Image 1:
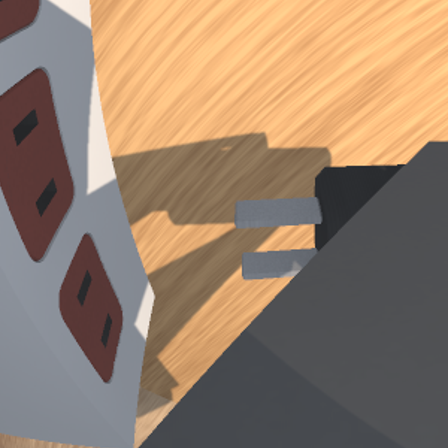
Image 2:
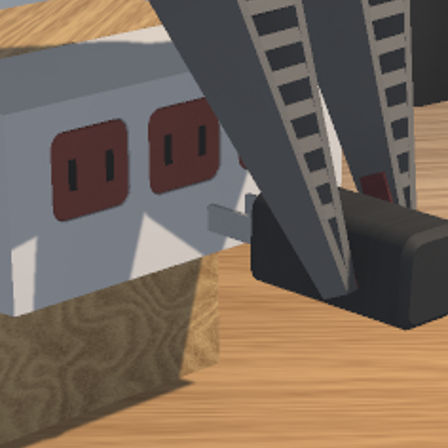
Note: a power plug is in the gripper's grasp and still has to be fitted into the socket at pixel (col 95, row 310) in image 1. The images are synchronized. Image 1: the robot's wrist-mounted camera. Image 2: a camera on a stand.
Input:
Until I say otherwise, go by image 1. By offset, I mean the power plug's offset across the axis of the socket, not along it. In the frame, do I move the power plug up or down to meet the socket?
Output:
down
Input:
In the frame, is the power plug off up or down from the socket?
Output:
up
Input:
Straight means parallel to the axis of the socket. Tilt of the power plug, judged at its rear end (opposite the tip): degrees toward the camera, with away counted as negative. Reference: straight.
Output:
-3°
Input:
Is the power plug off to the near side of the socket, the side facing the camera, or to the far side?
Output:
near
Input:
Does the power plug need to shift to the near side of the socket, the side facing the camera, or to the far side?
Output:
far
